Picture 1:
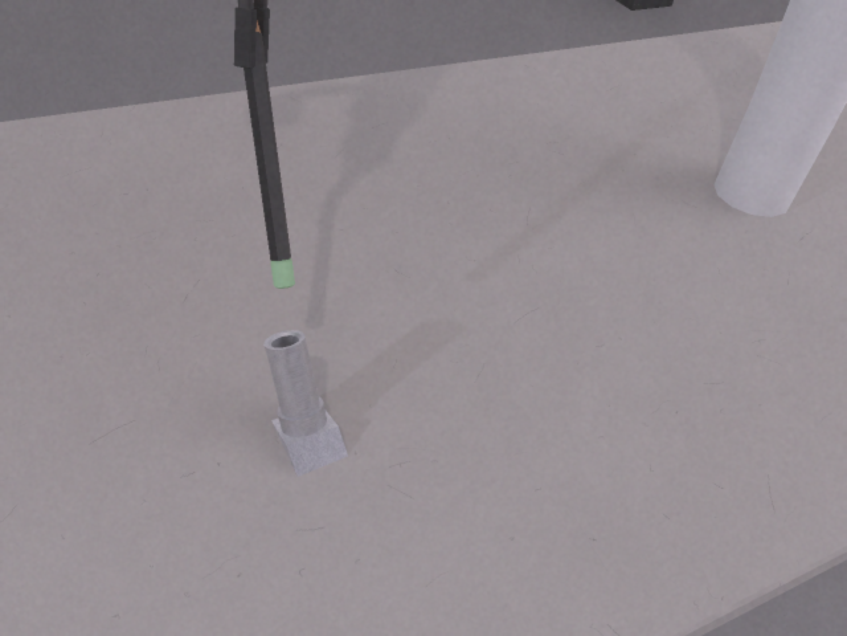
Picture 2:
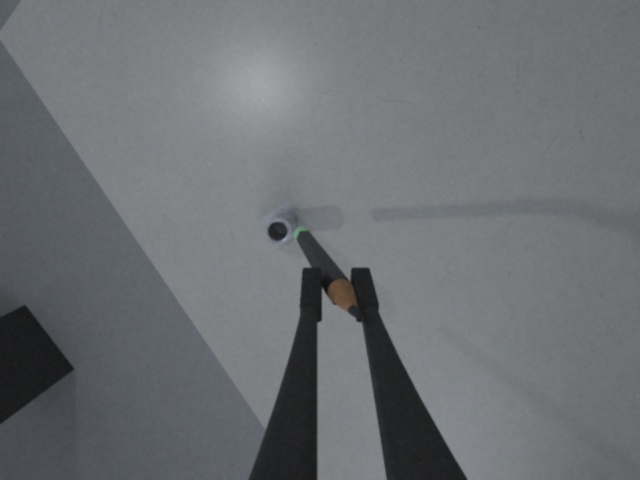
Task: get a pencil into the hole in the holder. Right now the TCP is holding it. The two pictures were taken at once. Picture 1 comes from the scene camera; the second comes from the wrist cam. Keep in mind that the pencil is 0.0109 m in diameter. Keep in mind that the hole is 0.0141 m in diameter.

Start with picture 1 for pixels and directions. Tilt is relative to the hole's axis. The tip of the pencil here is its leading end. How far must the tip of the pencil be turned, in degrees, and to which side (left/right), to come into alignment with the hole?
5 degrees, right
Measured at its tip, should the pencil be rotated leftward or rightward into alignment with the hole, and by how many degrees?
Rightward, 5°
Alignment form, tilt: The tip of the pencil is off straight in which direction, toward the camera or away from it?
The tip is off straight by 8° toward the camera.
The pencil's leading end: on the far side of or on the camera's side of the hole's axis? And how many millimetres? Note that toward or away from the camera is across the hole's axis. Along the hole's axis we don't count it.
17.5 mm to the far side
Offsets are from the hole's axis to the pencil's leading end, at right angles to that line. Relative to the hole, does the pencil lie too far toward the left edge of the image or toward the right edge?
It lies too far toward the right edge.
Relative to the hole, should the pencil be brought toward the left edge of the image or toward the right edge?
It should be brought toward the left edge.
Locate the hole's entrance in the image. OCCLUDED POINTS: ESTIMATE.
(284, 339)
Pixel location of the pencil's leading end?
(284, 286)
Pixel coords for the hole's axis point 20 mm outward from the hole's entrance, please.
(276, 303)
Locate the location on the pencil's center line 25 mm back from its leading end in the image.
(278, 238)
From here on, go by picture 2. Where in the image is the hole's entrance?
(277, 231)
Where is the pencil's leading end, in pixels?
(301, 234)
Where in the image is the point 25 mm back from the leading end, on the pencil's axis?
(306, 241)
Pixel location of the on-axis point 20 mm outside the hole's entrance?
(274, 235)
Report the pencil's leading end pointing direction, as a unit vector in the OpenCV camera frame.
[-0.16, -0.18, 0.97]
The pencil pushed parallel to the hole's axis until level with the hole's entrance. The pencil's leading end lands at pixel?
(303, 230)
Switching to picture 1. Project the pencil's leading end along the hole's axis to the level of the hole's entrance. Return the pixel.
(292, 323)
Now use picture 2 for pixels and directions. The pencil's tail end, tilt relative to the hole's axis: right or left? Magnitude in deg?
9° right
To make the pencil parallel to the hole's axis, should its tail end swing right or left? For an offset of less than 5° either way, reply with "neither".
Left
